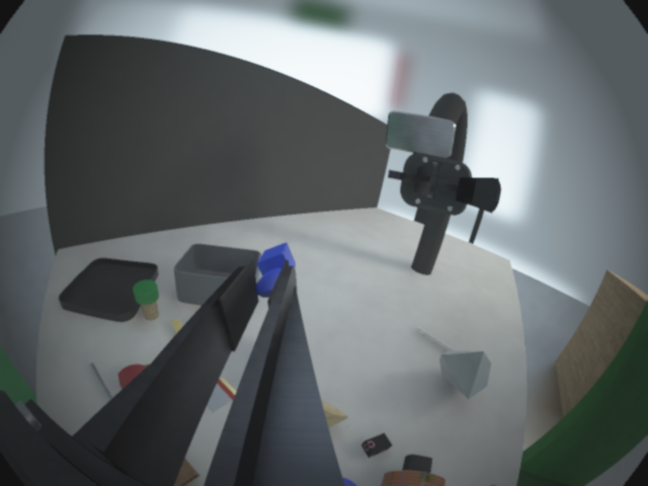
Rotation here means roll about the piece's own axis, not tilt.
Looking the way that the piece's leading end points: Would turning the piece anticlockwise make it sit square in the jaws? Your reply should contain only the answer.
no
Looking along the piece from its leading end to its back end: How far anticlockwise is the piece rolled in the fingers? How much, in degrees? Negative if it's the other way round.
-19
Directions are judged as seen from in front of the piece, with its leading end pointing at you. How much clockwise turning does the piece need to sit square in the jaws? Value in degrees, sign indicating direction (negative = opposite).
-19
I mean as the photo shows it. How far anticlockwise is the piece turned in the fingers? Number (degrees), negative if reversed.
19
